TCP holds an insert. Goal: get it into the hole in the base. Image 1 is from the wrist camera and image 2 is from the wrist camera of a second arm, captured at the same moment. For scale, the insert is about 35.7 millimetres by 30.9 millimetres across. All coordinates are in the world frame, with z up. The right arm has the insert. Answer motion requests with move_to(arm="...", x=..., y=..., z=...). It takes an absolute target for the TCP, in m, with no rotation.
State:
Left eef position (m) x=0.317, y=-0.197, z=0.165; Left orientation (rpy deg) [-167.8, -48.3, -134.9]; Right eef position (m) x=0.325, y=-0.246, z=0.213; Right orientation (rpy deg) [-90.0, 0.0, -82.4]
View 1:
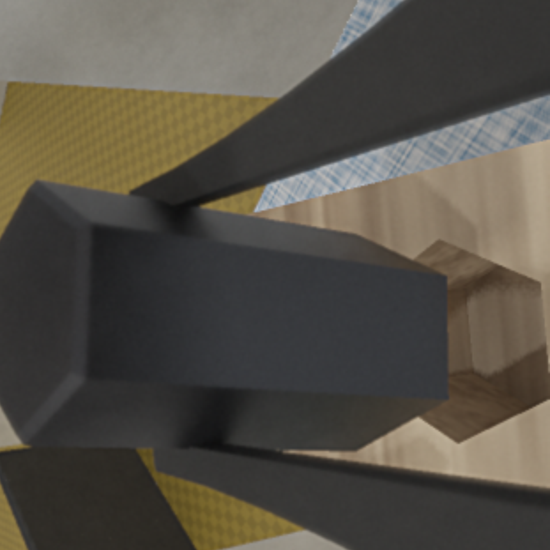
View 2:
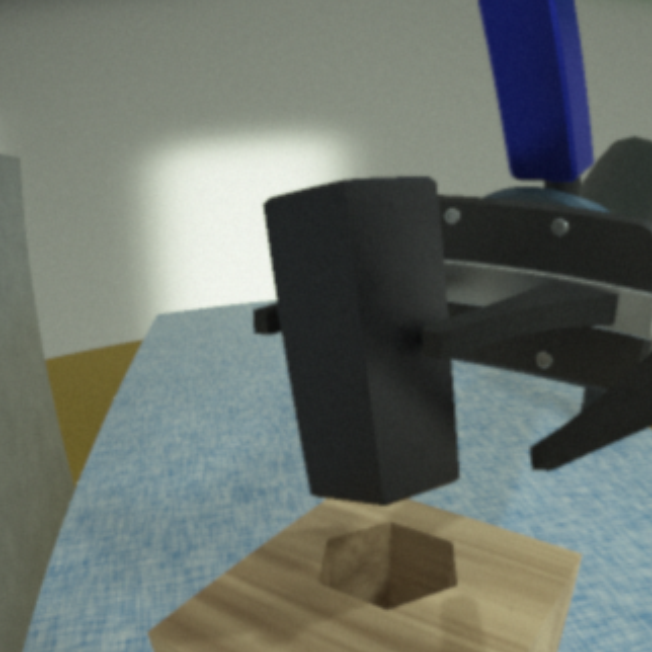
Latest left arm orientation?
[-167.8, -48.3, -134.9]
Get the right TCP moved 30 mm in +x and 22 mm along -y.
move_to(arm="right", x=0.355, y=-0.268, z=0.213)
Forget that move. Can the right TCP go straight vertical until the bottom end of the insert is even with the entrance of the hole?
move_to(arm="right", x=0.325, y=-0.246, z=0.191)
